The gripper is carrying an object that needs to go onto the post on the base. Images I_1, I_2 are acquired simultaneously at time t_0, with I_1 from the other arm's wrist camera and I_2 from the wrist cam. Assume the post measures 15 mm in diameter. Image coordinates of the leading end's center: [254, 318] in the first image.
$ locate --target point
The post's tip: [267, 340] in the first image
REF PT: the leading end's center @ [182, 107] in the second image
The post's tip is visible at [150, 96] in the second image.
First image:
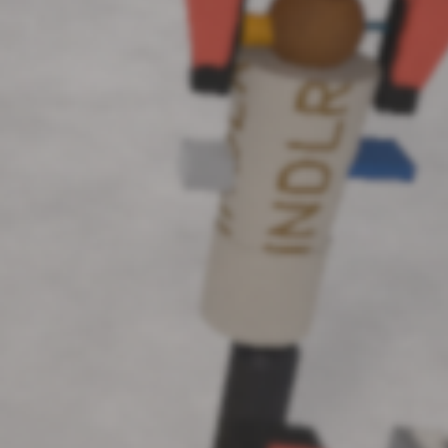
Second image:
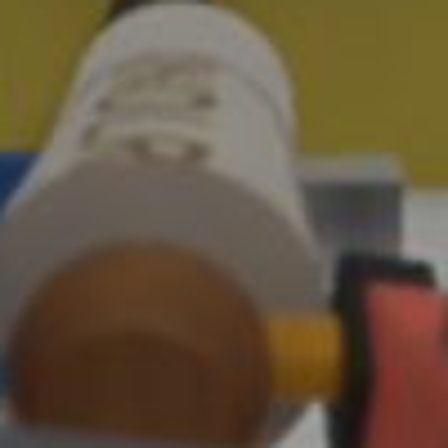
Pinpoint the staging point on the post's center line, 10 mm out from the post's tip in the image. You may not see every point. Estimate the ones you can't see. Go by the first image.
[275, 301]
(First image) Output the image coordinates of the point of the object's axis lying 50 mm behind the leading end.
[301, 89]
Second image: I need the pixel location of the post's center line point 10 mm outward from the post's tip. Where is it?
[147, 116]
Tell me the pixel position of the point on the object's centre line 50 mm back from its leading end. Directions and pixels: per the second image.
[153, 297]
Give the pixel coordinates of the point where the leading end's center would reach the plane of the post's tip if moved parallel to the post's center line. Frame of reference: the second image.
[183, 96]
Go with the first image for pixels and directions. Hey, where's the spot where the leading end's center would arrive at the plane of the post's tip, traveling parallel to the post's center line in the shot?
[250, 340]
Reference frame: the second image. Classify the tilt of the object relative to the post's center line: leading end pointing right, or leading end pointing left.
Right
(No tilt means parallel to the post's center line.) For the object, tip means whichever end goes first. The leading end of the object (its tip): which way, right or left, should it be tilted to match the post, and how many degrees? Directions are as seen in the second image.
Left, 2°
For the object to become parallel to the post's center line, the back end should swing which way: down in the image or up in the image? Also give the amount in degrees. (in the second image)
Up, 4°
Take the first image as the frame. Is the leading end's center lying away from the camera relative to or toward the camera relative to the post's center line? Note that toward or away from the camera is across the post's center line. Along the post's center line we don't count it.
Toward
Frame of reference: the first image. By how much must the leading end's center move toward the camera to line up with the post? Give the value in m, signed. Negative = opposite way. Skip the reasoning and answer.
-0.0011
